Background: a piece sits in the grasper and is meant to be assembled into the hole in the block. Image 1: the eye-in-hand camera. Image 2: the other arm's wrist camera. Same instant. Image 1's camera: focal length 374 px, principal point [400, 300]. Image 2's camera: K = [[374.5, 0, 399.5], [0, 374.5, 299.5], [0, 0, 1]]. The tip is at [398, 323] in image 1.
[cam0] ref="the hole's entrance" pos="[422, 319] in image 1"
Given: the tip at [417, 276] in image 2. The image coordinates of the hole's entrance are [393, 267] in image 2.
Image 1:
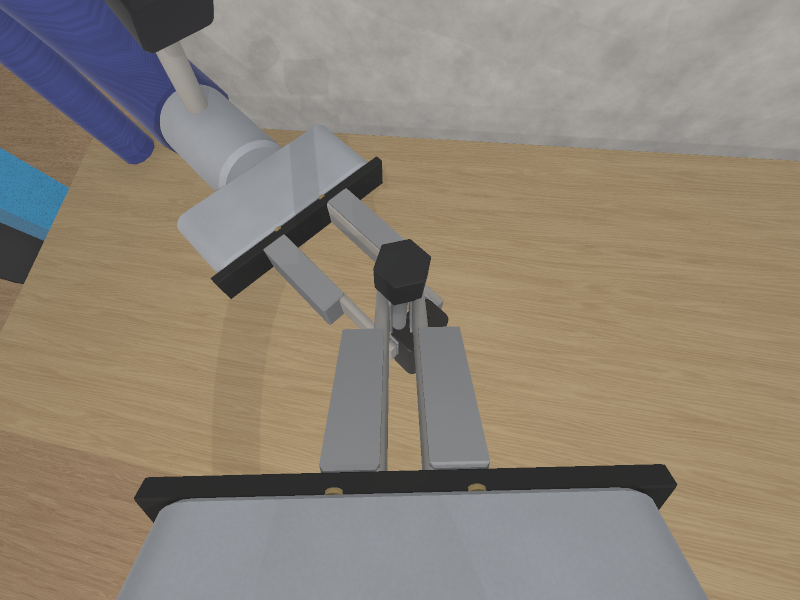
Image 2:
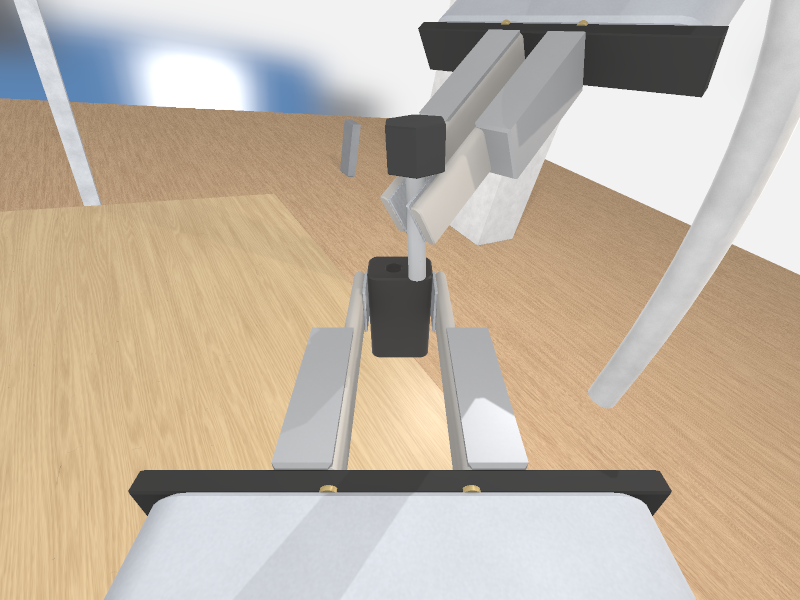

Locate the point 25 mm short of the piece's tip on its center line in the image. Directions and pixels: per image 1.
[399, 303]
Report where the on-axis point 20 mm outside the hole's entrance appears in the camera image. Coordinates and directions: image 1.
[424, 305]
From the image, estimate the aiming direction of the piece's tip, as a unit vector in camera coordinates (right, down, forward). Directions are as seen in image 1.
[-0.03, 0.43, 0.90]
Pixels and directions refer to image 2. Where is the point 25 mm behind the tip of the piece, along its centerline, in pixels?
[416, 223]
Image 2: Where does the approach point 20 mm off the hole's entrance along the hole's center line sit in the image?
[393, 227]
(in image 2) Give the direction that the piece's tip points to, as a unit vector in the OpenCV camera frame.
[0.04, 0.80, 0.59]
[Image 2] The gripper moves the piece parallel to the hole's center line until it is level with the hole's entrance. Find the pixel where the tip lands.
[417, 277]
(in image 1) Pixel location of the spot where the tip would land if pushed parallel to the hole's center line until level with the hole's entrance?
[398, 323]
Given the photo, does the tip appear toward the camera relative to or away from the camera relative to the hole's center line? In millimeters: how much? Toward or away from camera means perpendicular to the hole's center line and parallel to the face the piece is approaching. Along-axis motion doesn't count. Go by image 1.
Toward, 2.5 mm
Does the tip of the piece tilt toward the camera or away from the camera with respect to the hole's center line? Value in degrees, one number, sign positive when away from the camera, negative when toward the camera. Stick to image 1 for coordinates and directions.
-1.1
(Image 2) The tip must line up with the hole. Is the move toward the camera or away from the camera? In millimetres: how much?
Away, 7.6 mm
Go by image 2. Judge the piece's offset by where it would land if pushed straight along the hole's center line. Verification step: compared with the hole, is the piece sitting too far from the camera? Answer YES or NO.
NO
